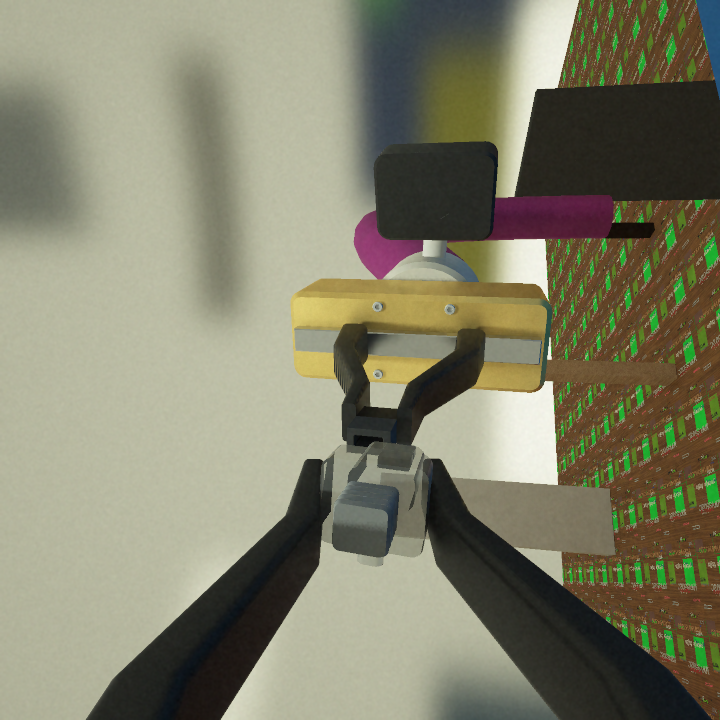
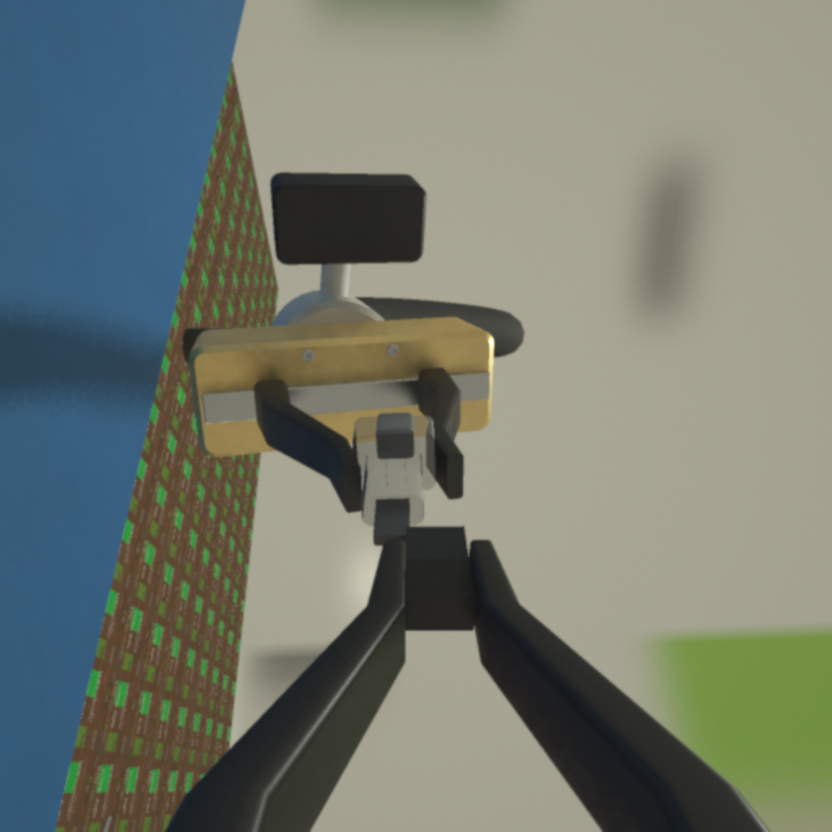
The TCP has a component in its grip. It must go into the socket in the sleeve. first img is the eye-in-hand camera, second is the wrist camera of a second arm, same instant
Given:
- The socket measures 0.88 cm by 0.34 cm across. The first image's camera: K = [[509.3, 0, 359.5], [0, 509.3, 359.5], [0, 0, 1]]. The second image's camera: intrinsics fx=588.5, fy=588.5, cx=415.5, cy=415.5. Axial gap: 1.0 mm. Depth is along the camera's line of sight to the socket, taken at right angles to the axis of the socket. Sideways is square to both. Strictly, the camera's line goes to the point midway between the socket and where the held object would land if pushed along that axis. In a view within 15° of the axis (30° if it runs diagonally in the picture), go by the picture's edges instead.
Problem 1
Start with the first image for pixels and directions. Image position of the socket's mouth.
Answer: (368, 442)
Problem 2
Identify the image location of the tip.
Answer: (401, 448)
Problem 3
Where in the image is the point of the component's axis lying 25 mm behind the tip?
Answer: (386, 477)
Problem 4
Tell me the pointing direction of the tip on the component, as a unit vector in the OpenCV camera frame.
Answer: [0.22, -0.11, 0.97]
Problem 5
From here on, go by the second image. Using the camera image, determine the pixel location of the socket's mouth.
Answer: (435, 540)
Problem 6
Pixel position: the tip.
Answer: (391, 540)
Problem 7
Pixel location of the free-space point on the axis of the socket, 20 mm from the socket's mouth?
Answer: (431, 494)
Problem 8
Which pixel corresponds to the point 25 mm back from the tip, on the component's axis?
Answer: (393, 479)
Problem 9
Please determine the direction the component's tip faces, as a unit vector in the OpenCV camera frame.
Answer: [0.01, 0.47, -0.88]
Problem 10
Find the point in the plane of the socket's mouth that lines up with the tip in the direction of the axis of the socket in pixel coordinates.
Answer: (391, 543)
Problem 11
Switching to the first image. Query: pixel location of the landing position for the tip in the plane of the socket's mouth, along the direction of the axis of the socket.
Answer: (401, 447)
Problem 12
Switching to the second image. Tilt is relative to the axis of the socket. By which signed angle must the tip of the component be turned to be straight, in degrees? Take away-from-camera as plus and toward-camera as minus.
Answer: -4°
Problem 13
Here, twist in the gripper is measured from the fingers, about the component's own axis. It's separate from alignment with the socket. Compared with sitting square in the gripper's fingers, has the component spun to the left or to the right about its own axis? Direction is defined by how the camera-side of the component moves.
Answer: Left
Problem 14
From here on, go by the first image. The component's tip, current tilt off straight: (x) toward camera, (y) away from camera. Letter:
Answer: y
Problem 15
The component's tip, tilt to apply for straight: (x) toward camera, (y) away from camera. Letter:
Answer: x
